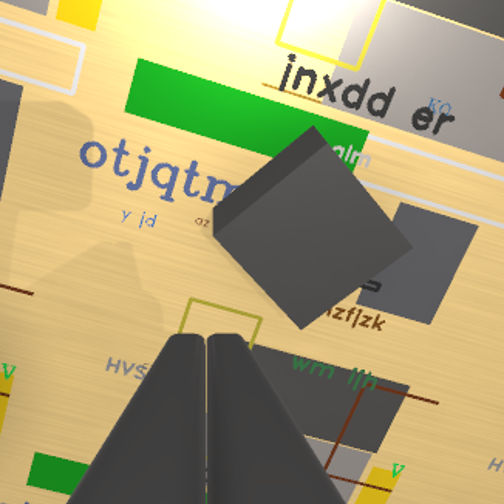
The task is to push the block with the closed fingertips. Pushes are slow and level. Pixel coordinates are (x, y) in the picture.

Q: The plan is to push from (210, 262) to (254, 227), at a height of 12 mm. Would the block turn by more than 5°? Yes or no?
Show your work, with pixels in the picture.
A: In the picture, it goes mostly right.
The center of mass is at (307, 226). Projected to the push's height, it's at (304, 221).
The push's line passes above the center of mass.
Pushing right, above the center of mass, turns it clockwise.
Answer: Yes
